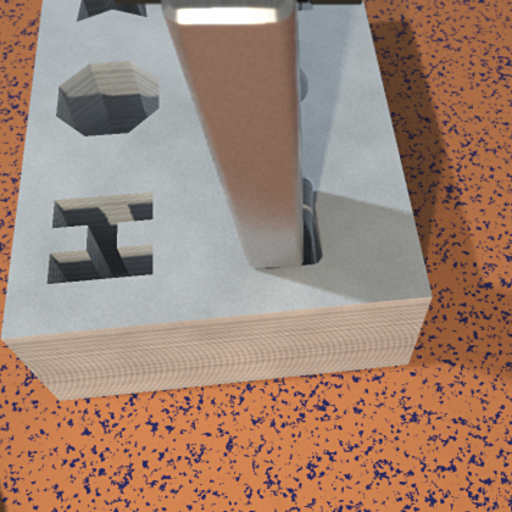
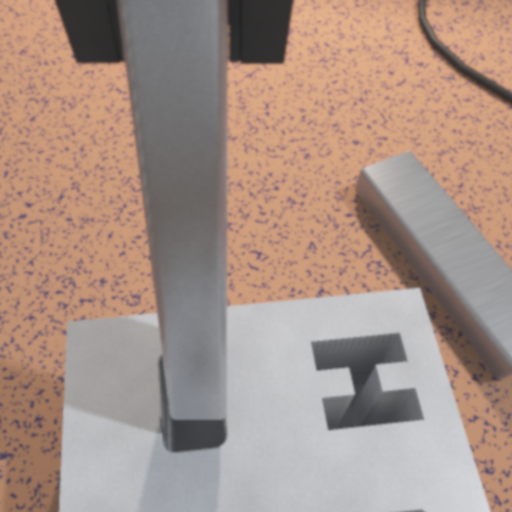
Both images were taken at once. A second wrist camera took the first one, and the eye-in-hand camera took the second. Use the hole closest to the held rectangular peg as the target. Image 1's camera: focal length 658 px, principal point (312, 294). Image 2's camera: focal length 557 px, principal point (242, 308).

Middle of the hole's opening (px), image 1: (285, 220)
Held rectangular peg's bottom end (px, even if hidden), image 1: (275, 219)
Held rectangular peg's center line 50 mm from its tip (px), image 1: (265, 152)
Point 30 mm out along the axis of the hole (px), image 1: (283, 161)
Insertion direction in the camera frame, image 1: [-0.01, 0.48, 0.87]
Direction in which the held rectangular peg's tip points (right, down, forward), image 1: [0.00, 0.23, 0.97]
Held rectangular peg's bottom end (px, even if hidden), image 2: (200, 380)
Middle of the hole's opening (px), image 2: (191, 397)
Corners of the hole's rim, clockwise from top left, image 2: (157, 353), (217, 347), (228, 446), (162, 453)
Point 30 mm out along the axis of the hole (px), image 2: (184, 363)
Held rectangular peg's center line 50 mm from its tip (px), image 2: (194, 270)
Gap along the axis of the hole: 6 mm
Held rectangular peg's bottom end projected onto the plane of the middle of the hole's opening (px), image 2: (201, 386)
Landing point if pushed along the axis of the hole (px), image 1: (275, 230)
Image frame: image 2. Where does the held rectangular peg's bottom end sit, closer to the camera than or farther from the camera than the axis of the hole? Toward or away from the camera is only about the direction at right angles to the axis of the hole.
Farther
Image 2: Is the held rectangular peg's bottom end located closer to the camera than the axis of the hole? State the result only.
No
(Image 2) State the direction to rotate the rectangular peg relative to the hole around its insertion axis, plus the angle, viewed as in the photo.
counterclockwise, 6°
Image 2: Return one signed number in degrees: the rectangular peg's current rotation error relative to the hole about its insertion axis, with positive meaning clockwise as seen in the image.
6
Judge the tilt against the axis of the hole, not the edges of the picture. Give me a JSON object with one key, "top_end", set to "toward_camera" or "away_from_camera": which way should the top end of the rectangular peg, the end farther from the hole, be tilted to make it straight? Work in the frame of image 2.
{"top_end": "toward_camera"}
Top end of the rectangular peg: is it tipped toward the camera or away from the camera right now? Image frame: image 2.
away
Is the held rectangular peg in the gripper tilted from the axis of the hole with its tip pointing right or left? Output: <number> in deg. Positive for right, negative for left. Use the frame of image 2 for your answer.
-4
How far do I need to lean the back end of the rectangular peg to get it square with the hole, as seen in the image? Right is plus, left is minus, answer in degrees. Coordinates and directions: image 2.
-4°
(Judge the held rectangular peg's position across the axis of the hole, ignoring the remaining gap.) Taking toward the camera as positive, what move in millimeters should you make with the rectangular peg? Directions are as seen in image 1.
-4 mm
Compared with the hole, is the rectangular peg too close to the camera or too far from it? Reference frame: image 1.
Too close
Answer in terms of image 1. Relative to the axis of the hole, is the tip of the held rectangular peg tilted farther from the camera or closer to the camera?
Farther
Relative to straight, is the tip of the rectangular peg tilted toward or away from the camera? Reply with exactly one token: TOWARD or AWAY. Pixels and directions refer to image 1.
AWAY
